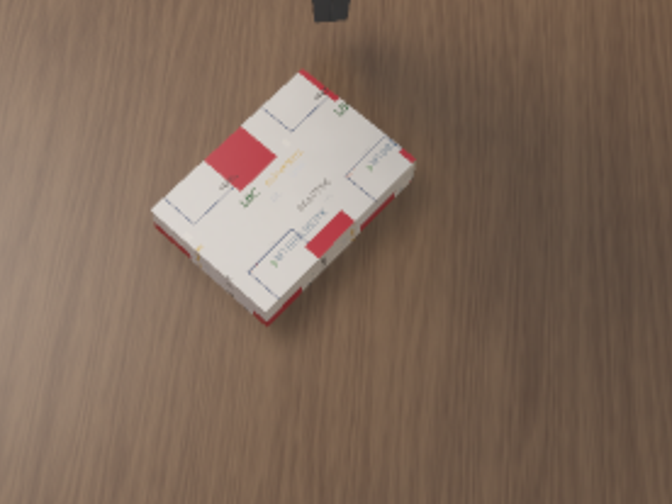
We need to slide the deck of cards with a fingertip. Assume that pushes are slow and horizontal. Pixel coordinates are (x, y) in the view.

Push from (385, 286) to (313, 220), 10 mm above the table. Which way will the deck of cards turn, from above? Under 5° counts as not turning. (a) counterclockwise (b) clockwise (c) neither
c
